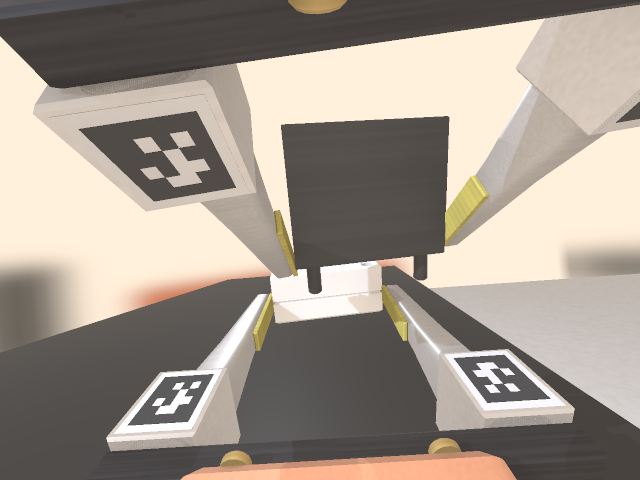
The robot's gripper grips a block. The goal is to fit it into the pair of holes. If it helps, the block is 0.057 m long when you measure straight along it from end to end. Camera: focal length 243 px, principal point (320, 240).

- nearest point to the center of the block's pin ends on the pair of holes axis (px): (325, 267)
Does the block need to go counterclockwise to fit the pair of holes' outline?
No
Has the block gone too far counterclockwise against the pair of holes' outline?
Yes
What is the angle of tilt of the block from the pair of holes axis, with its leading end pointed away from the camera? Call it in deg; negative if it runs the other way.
0
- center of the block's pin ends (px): (369, 285)
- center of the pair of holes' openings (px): (325, 268)
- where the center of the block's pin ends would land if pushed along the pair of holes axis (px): (369, 285)
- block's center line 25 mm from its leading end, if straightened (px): (366, 220)
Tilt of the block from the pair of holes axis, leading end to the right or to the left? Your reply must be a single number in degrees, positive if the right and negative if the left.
0
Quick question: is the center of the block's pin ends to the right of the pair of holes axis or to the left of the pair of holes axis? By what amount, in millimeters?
right, 18.1 mm
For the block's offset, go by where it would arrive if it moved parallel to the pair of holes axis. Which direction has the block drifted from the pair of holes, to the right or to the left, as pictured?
It has drifted to the right.
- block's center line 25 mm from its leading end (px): (366, 220)
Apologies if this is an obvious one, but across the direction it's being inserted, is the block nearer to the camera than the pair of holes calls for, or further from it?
nearer
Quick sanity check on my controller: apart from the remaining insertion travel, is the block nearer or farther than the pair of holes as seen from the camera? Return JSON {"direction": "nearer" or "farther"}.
{"direction": "nearer"}
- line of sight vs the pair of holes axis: 71°
